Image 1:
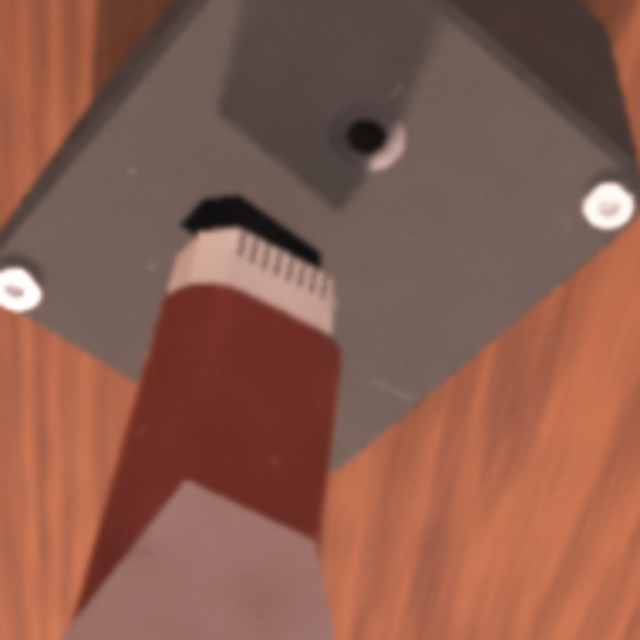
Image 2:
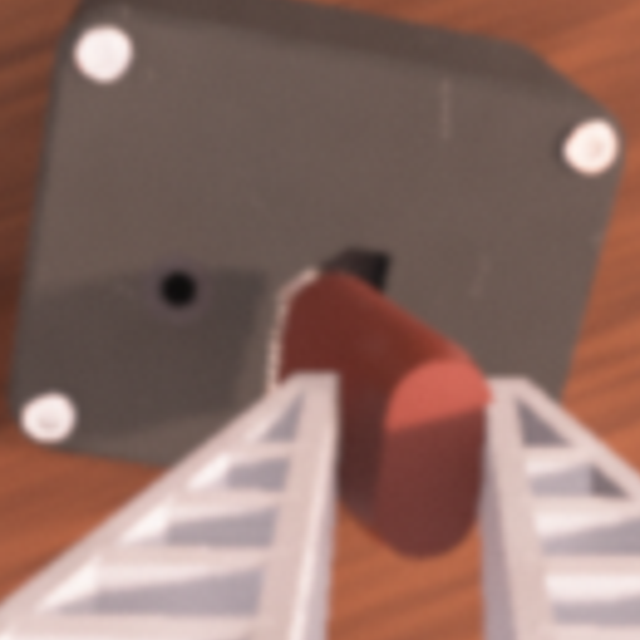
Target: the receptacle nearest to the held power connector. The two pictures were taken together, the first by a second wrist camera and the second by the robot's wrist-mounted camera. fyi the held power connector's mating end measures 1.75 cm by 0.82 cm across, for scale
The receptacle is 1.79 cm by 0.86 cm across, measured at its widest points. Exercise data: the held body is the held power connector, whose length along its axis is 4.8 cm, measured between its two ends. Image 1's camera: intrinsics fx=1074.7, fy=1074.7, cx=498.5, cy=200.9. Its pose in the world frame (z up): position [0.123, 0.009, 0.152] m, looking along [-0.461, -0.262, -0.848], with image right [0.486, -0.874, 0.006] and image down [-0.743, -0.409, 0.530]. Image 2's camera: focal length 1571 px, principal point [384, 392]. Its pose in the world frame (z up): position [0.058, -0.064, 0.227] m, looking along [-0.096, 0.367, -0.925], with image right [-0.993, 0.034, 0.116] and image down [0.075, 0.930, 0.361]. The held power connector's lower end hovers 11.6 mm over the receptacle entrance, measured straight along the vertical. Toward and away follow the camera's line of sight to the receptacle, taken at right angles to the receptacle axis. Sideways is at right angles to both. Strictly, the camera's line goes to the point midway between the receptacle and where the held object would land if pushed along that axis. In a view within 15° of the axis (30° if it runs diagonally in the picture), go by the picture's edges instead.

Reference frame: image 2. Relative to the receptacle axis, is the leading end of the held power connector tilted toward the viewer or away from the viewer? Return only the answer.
Away
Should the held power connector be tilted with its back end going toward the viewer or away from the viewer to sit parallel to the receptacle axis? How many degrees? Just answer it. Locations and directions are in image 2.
Away, 4°
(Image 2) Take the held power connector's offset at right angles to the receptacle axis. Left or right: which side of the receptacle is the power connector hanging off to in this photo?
left
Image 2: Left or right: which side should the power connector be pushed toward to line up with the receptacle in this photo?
right
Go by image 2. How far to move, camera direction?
2 mm away from the camera.
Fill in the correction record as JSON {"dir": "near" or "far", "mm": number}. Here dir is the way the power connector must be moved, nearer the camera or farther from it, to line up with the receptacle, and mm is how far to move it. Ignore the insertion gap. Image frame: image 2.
{"dir": "far", "mm": 2}
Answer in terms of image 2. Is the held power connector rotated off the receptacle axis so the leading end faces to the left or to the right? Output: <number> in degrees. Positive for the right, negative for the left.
-11
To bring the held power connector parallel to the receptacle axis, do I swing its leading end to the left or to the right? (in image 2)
Right
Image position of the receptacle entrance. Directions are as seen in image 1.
[259, 245]
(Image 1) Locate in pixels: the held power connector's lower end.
[266, 271]
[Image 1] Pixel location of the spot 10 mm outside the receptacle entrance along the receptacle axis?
[243, 294]
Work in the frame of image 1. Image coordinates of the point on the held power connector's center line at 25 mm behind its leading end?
[228, 466]
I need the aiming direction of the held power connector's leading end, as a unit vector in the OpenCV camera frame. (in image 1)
[-0.01, -0.69, 0.72]
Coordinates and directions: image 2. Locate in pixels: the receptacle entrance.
[343, 316]
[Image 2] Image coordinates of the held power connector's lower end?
[306, 345]
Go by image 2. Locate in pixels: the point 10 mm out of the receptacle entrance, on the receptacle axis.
[351, 343]
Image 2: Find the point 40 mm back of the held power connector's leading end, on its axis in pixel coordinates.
[408, 437]
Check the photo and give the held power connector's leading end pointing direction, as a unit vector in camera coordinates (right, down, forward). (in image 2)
[-0.28, -0.24, 0.93]
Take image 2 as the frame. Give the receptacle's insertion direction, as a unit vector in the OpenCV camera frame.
[-0.12, -0.36, 0.93]
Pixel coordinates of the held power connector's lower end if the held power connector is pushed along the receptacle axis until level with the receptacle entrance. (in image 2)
[299, 313]
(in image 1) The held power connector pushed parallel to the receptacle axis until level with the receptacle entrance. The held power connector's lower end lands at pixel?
[283, 215]
